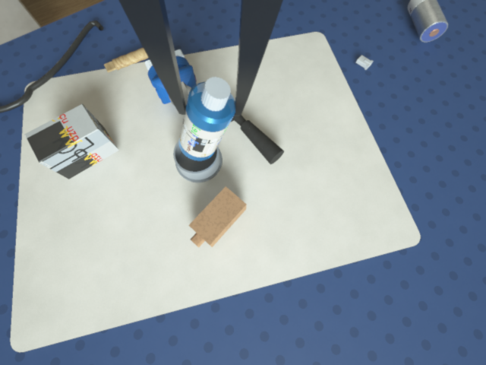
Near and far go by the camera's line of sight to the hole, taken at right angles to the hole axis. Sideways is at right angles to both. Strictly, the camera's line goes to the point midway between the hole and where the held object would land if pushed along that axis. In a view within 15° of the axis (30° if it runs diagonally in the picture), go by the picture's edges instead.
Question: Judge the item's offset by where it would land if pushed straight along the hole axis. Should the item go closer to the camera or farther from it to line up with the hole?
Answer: Closer
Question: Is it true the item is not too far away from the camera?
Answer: No
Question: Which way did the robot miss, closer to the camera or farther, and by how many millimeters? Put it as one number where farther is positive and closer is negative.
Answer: +3 mm
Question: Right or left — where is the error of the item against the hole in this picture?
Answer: Right
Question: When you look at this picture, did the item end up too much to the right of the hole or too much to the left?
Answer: right
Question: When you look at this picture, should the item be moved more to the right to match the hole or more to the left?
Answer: left
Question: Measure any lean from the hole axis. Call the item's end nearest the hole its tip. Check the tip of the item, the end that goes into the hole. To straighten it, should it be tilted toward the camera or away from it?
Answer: Toward the camera
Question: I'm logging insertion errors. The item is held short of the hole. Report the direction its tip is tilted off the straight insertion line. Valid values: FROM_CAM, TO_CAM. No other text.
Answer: FROM_CAM
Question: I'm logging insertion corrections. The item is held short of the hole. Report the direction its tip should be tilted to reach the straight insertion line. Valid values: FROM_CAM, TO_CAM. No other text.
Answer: TO_CAM
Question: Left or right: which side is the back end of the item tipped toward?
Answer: Right
